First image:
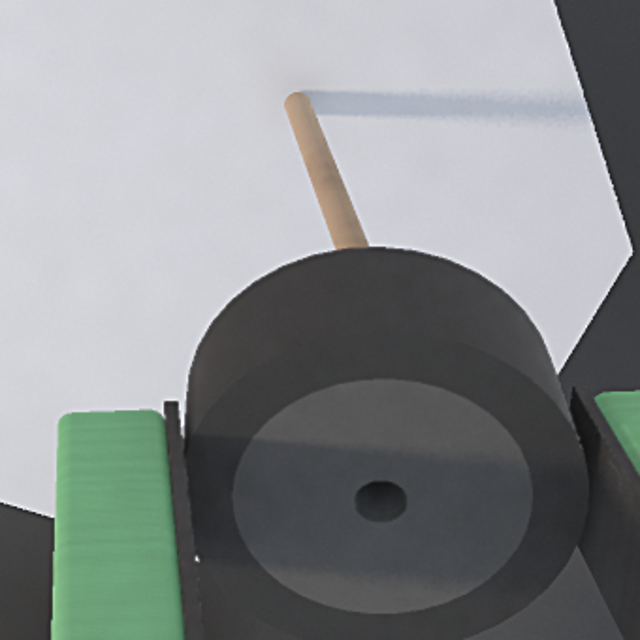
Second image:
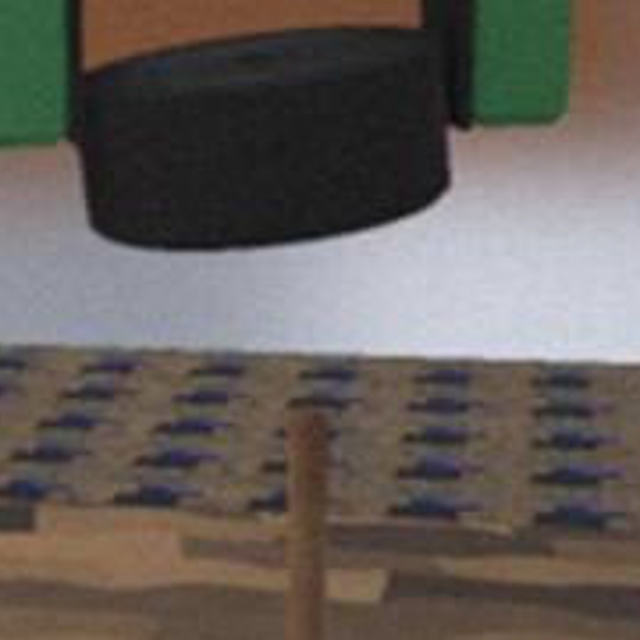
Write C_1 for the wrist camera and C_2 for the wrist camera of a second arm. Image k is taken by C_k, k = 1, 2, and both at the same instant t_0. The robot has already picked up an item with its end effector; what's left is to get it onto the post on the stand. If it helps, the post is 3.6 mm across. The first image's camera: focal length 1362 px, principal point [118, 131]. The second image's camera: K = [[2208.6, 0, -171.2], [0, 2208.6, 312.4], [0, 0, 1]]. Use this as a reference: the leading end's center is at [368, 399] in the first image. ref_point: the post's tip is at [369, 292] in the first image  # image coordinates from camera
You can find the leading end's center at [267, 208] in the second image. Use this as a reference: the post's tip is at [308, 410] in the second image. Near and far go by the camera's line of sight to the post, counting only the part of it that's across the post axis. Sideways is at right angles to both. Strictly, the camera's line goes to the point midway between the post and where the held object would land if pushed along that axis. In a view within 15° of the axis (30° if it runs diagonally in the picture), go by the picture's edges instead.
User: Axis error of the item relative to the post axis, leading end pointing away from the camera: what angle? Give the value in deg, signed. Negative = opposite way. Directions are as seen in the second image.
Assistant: 3
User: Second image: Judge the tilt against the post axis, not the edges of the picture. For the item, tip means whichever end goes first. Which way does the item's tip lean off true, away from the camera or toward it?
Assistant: Away
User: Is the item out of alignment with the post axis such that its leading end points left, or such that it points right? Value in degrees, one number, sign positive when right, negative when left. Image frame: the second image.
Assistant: 6
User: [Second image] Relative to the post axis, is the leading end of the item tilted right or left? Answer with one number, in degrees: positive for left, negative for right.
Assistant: -6
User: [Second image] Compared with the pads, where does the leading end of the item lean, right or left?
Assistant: right
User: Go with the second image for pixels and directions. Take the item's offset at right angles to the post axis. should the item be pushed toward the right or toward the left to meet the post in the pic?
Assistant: toward the right
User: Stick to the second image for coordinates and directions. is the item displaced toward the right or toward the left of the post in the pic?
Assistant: toward the left
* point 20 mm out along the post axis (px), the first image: [413, 406]
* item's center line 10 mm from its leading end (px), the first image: [377, 472]
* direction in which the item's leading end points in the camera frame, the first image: [0.09, -0.42, 0.90]
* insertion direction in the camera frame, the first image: [-0.02, -0.40, 0.92]
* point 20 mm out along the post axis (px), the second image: [310, 195]
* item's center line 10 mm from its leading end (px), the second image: [255, 98]
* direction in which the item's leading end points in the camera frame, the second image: [0.15, 0.96, 0.24]
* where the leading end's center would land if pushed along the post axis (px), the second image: [267, 411]
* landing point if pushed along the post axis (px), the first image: [332, 292]
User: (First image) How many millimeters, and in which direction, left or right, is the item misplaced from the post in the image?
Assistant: 3.5 mm, left
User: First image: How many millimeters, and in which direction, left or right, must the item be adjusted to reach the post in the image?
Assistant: 3.5 mm, right
